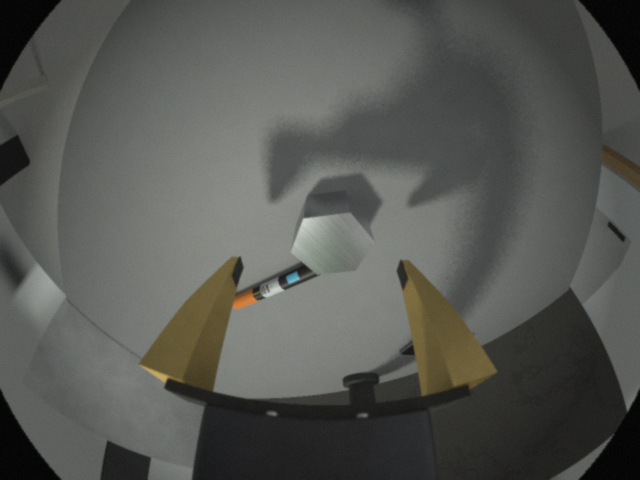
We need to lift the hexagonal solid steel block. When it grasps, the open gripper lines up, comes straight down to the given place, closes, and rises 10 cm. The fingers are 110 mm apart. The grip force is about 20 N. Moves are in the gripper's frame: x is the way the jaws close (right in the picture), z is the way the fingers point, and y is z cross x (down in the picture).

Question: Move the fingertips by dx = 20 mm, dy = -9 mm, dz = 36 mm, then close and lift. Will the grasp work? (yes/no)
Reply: yes

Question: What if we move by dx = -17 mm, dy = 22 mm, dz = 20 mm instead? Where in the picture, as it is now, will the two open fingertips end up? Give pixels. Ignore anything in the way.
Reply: (236, 264) and (366, 268)

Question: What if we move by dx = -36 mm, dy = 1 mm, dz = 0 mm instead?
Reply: (199, 260) and (347, 266)
